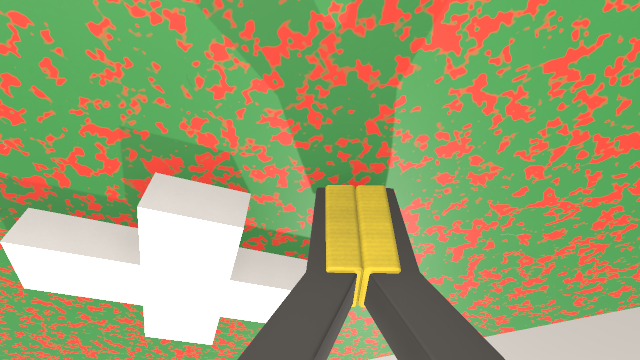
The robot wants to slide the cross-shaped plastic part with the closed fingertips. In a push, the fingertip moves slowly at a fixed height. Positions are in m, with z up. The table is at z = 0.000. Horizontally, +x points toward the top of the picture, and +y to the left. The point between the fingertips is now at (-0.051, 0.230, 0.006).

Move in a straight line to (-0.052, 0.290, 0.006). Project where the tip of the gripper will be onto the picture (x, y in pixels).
(150, 206)

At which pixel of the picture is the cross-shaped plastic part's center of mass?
(189, 276)

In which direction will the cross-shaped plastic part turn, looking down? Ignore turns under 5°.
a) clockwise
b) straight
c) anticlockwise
c

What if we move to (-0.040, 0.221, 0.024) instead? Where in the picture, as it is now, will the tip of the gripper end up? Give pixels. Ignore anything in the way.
(400, 232)

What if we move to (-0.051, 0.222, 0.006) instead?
(380, 206)

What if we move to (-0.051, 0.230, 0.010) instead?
(353, 216)

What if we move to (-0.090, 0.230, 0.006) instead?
(346, 277)

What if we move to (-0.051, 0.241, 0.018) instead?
(315, 240)
